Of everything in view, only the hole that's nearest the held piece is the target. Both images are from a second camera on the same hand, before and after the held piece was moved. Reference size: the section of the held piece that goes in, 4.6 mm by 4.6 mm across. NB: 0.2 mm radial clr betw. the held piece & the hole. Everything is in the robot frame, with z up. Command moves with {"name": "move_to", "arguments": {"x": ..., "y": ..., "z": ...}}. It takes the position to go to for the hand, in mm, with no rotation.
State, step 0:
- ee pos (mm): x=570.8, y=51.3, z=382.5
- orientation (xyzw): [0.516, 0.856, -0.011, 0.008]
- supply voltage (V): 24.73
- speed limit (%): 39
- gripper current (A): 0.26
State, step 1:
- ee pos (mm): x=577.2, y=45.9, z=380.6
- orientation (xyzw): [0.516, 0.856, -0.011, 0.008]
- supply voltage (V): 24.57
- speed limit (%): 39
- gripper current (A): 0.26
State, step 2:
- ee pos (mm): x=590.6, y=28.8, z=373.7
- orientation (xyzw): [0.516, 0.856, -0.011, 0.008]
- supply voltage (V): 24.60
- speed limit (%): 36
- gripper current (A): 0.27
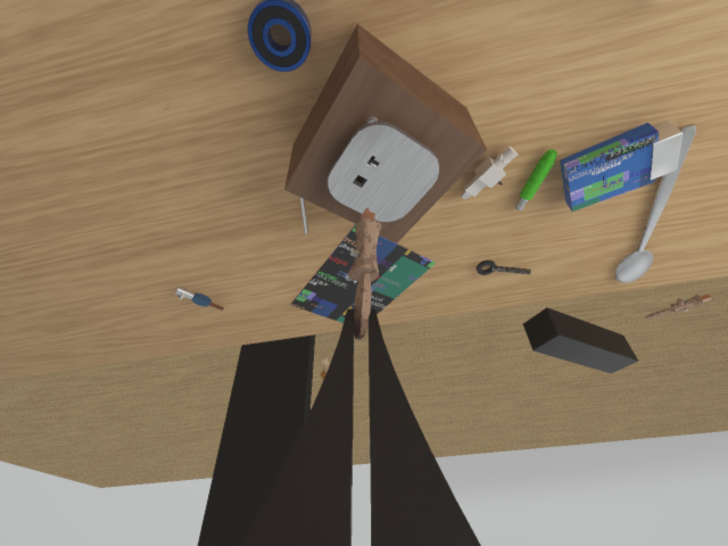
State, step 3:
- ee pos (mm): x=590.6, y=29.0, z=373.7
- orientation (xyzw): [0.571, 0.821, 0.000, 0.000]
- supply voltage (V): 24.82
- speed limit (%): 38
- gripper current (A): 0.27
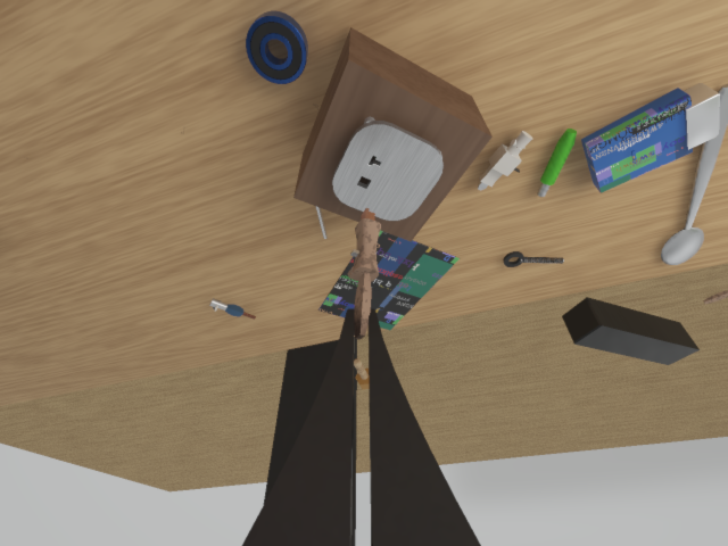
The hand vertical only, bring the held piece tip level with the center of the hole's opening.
{"name": "move_to", "arguments": {"x": 590.6, "y": 29.0, "z": 338.2}}

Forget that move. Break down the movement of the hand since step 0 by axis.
x=19.8, y=-22.3, z=-8.8

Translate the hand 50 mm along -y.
{"name": "move_to", "arguments": {"x": 590.6, "y": -21.0, "z": 373.7}}

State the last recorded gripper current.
0.27 A
